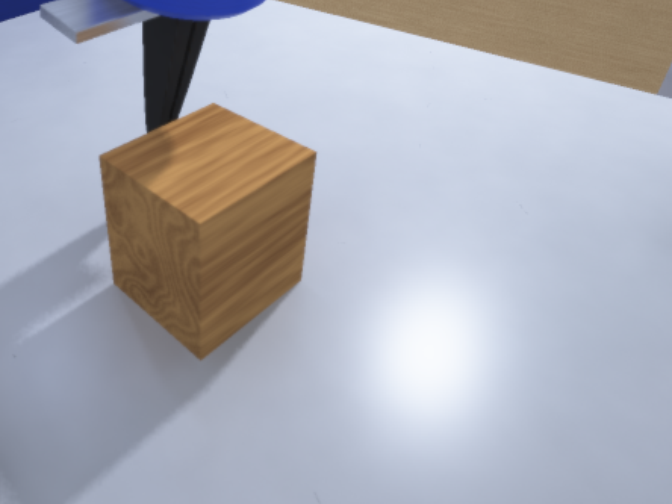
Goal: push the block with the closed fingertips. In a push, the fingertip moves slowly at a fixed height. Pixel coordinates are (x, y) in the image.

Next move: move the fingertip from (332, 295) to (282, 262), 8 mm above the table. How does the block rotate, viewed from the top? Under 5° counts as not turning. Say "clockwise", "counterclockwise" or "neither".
counterclockwise
